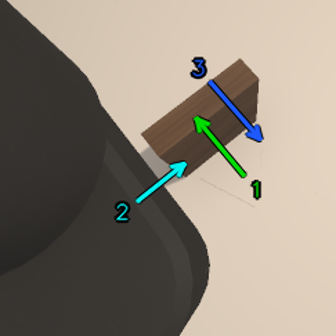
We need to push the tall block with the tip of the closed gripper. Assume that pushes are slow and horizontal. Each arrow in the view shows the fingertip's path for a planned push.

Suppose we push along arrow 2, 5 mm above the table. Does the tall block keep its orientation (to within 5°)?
Yes.
